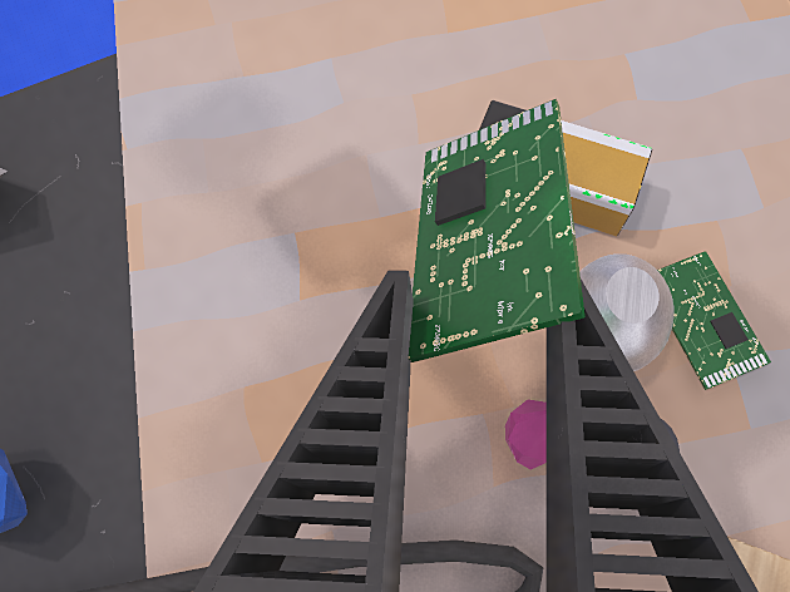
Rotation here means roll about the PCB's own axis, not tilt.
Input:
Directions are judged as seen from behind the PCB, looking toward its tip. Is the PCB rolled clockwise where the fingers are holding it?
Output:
no
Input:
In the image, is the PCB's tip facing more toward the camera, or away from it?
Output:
away
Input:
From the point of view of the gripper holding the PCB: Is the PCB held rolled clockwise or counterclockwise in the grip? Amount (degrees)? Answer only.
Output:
counterclockwise, 28°
